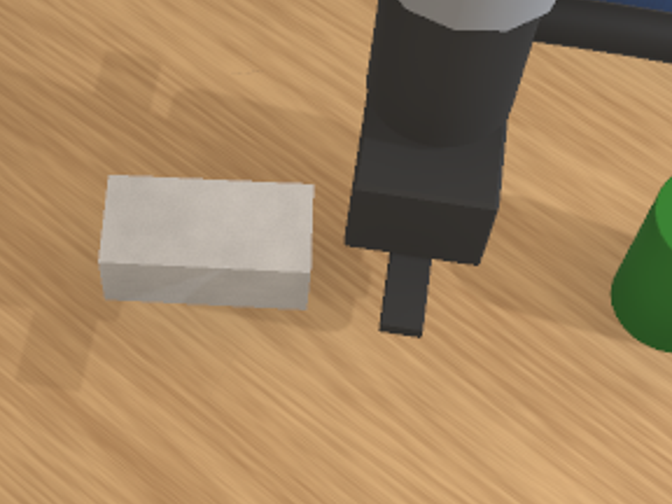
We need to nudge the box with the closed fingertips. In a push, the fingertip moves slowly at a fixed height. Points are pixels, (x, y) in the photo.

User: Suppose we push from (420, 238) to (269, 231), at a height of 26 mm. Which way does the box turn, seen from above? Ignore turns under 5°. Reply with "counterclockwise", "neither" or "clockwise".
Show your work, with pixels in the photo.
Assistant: In the photo, it goes mostly left.
The center of mass is at (208, 242). Projected to the push's height, it's at (207, 229).
The push's line passes through the center of mass.
Pushing left, through the center of mass, slides it with almost no turn.
Answer: neither
